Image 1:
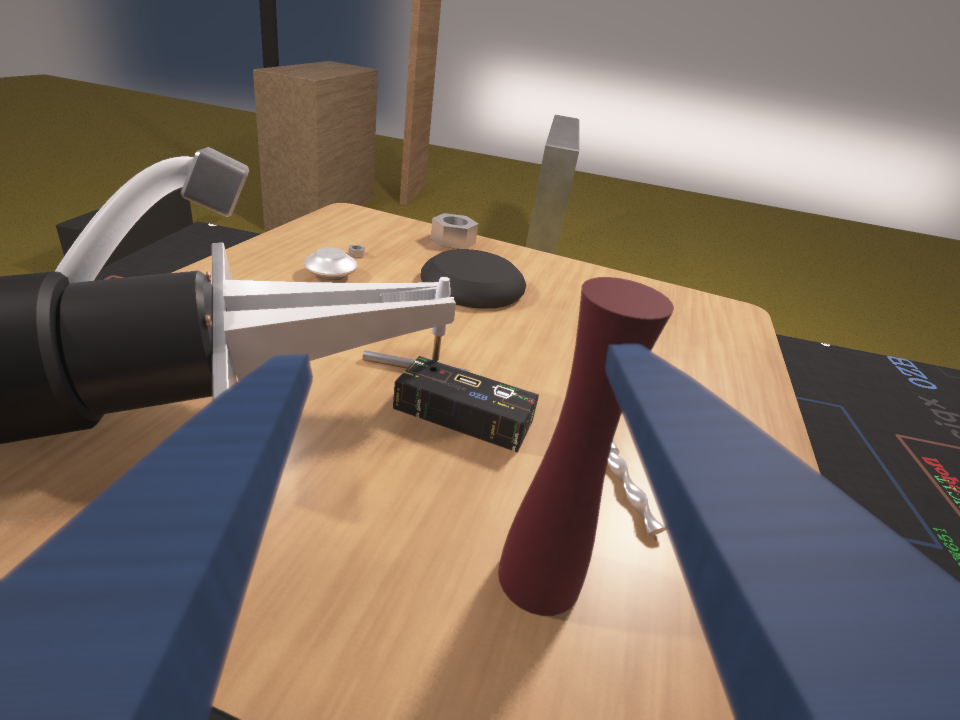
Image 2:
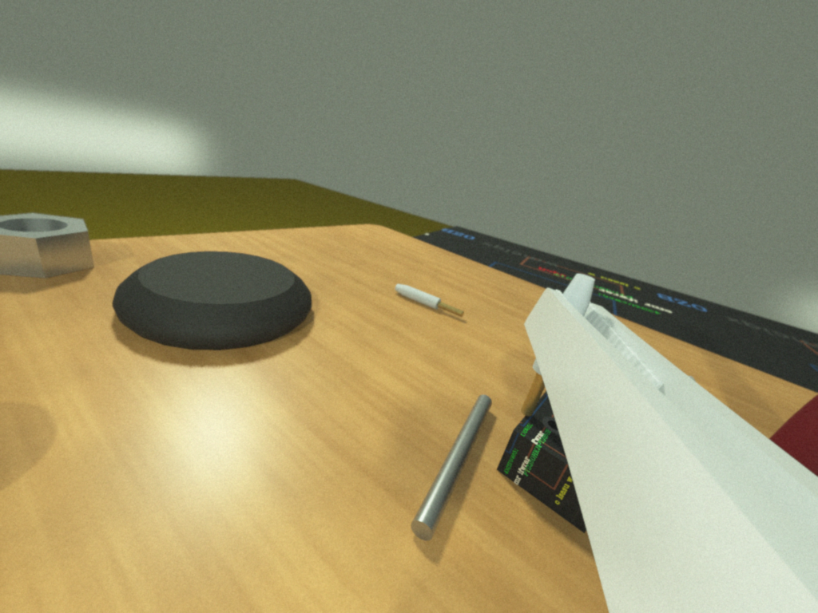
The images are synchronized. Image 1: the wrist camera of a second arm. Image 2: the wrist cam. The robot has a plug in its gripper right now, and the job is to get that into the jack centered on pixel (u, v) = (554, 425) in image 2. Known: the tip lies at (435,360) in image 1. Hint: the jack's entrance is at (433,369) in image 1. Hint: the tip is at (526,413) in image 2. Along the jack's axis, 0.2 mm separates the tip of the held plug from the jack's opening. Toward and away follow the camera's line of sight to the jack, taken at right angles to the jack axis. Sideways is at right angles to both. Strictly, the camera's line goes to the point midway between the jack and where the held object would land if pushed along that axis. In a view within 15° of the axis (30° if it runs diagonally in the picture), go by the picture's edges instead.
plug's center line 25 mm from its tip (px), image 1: (439,321)
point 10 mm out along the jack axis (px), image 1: (435,354)
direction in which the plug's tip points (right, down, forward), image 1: [-0.14, 0.84, 0.53]
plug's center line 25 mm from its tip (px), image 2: (552,352)
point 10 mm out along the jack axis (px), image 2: (565,402)
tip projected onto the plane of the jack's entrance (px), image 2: (525,413)
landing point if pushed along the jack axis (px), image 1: (435,360)
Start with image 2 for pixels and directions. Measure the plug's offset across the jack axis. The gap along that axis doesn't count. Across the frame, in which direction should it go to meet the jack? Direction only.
right
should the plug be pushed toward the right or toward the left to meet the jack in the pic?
toward the right
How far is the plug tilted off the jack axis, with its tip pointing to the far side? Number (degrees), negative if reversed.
0
